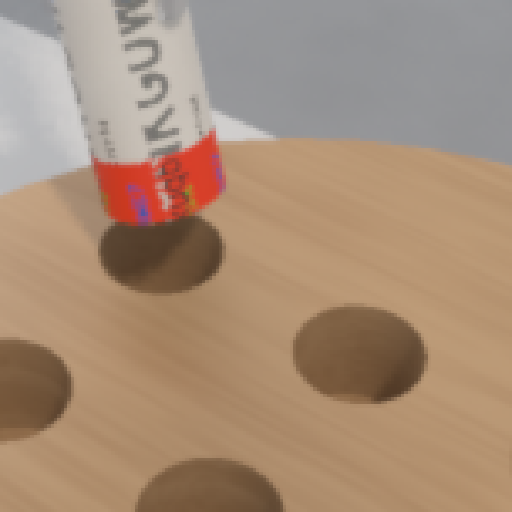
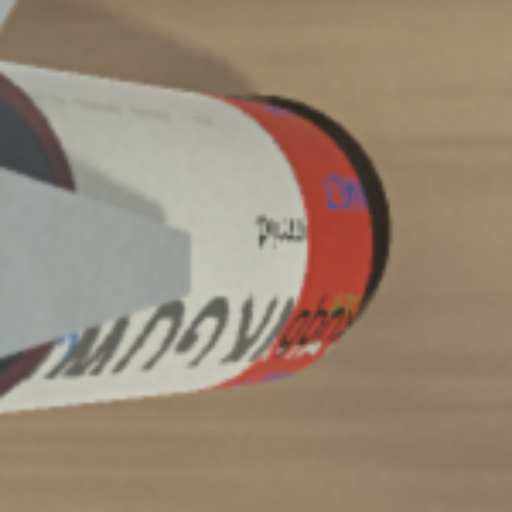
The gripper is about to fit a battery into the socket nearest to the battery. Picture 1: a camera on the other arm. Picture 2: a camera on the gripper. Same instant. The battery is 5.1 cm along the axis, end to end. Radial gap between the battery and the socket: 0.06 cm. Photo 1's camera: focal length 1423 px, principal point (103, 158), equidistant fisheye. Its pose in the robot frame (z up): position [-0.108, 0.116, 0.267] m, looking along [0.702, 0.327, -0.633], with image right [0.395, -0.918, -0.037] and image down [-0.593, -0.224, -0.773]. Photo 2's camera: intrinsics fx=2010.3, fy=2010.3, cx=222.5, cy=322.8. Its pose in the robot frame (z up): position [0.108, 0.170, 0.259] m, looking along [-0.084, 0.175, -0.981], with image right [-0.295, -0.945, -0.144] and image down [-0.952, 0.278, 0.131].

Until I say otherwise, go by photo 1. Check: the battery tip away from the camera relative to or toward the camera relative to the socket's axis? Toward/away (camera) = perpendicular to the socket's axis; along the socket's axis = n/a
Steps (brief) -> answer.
Tip at (165, 196), socket at (161, 249)
Gap along the axis ≈ 15.8 mm
Pushed straight in, it lands at (165, 251)
Its miss has a component of 1.9 px toward the camera
Scale that way ≈ 3.18 px/mm
Offset = 1.9 / 3.18 = 0.6 mm
Answer: Toward

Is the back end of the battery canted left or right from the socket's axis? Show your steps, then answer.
Tip at (165, 196)
30 mm back along its center line: (133, 61)
If it were straight, that would be at (163, 79)
The difference has a component of 30.6 px left
At about 5.09 px/mm, that's 30.6 / 5.09 = 6.0 mm
Its back end leans asin(6.0 / 30) = 12° that way, so its tip points right
Answer: Left

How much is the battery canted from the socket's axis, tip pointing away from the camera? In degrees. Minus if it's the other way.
-17

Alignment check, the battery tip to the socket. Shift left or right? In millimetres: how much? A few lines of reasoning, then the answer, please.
Tip at (165, 196), socket at (161, 249)
Gap along the axis ≈ 15.8 mm
Pushed straight in, it lands at (165, 251)
Its miss has a component of 4.3 px right
Scale that way ≈ 4.66 px/mm
Offset = 4.3 / 4.66 = 0.9 mm
Answer: 0.9 mm left
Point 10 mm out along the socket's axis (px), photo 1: (161, 215)
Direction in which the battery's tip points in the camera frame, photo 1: [0.23, 0.90, 0.36]
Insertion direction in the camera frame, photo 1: [0.04, 0.77, 0.63]
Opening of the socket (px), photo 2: (255, 230)
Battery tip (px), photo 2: (245, 244)
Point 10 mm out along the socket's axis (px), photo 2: (241, 239)
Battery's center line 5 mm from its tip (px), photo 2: (219, 243)
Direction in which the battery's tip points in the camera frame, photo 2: [0.47, -0.02, 0.88]
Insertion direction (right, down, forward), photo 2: [0.14, -0.13, 0.98]
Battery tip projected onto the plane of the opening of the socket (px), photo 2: (266, 229)

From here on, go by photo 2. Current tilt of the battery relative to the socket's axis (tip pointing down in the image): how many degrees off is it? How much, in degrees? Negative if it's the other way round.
5
